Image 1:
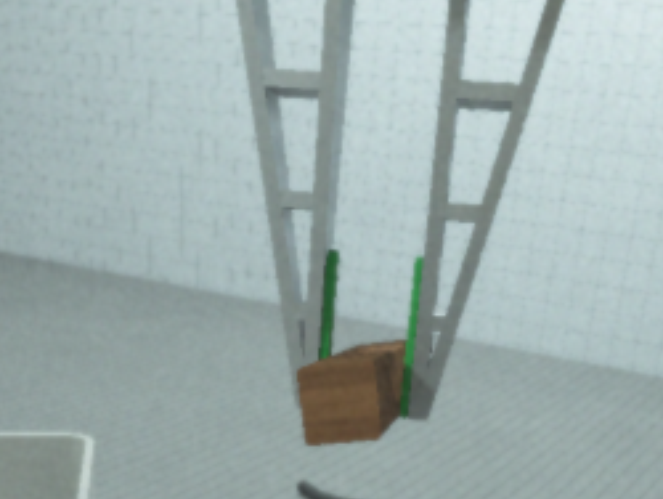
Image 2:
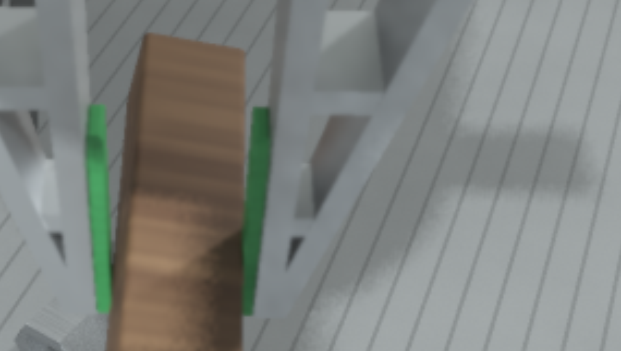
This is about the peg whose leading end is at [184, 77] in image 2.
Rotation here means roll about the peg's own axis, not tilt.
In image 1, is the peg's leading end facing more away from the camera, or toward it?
toward
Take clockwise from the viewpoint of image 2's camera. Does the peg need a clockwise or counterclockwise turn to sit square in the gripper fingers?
counterclockwise
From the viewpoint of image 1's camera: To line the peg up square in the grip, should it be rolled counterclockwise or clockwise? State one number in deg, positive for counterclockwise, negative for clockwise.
-11.3
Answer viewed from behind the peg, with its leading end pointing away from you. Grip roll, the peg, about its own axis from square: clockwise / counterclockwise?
clockwise
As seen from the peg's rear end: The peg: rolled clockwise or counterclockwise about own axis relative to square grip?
clockwise
